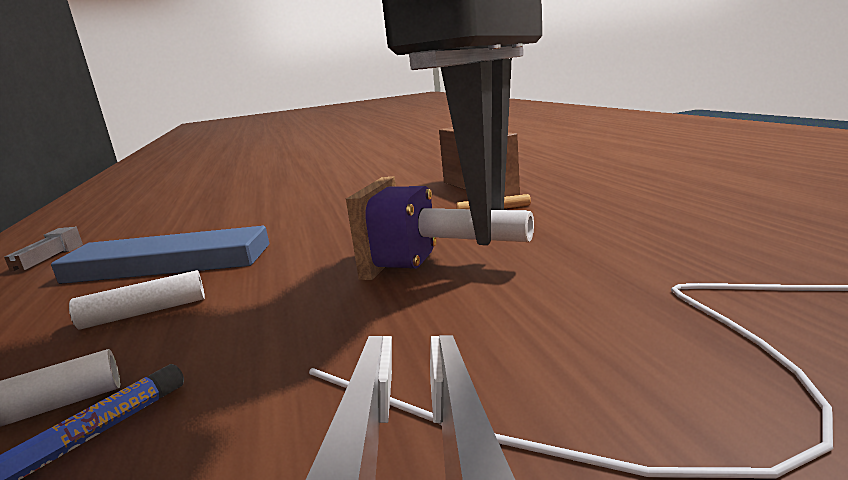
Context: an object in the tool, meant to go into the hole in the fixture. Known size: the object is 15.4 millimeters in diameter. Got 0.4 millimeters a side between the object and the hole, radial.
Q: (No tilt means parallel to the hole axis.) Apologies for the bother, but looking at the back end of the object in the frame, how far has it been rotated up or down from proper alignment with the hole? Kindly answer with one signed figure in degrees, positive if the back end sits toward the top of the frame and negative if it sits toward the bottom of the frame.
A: -2°
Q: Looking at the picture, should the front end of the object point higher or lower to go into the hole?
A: lower
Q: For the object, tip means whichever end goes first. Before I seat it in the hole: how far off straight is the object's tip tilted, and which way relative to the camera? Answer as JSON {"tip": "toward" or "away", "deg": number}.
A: {"tip": "away", "deg": 6}
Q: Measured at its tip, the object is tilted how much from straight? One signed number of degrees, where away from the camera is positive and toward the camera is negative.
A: +6°
